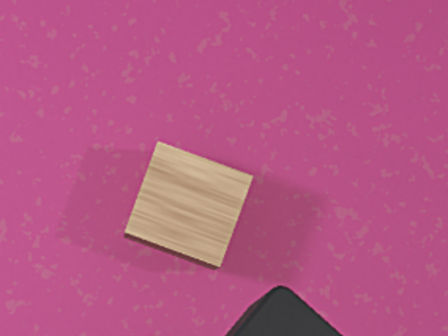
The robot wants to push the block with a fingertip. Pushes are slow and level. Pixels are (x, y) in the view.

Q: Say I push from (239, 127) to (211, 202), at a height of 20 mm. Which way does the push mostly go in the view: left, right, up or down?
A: down

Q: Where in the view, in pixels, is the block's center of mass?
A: (186, 207)

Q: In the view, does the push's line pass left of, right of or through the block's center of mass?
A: Right of it

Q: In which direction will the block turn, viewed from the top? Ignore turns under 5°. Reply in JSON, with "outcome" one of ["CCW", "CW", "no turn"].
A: {"outcome": "CW"}
